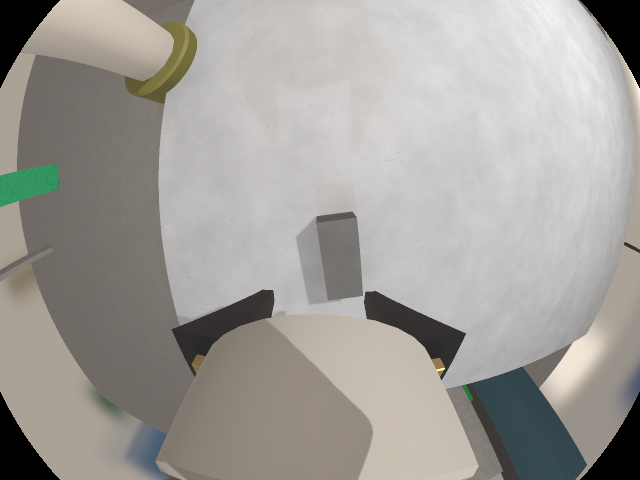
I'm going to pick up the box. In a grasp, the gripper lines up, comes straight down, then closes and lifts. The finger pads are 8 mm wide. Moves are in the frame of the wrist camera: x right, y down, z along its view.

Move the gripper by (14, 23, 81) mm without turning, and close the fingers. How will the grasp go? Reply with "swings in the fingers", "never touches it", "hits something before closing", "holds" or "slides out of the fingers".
slides out of the fingers

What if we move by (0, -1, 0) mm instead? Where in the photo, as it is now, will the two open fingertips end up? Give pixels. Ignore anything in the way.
(273, 293) and (364, 294)

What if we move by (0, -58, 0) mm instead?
(273, 192) and (365, 194)

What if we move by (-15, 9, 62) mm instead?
(272, 287) and (332, 289)

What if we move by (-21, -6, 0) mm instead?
(238, 283) and (326, 287)

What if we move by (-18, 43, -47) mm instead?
(221, 405) and (336, 416)

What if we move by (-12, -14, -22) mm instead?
(238, 276) and (348, 279)

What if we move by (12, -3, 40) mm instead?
(301, 278) and (370, 278)
